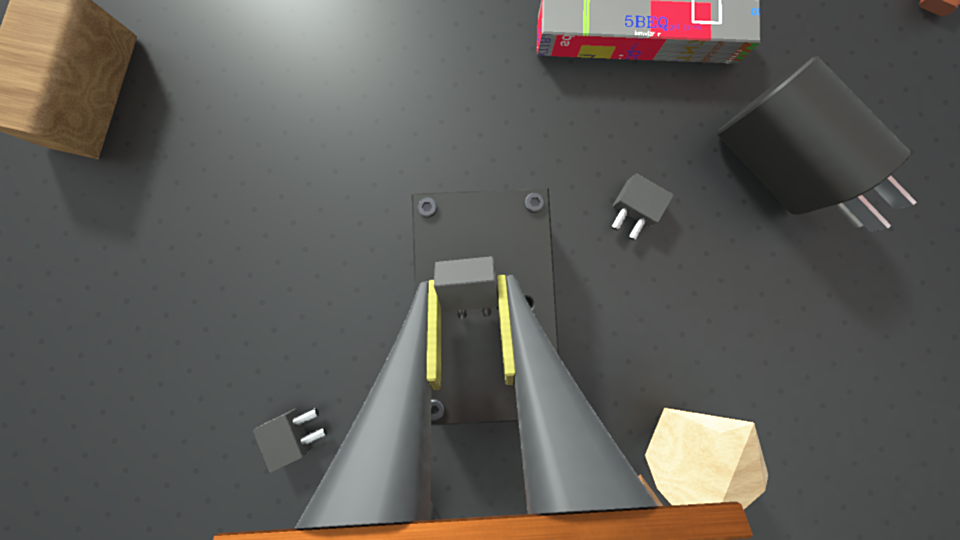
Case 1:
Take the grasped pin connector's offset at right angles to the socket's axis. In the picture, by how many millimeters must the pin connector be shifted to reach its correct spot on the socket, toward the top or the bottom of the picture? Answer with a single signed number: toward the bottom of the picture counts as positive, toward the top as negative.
-3.1 mm
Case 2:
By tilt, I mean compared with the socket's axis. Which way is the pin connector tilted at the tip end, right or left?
Right
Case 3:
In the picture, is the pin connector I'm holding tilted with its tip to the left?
No
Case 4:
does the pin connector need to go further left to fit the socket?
no
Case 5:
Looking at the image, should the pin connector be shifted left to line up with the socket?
No
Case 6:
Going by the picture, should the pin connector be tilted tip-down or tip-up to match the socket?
tip-up
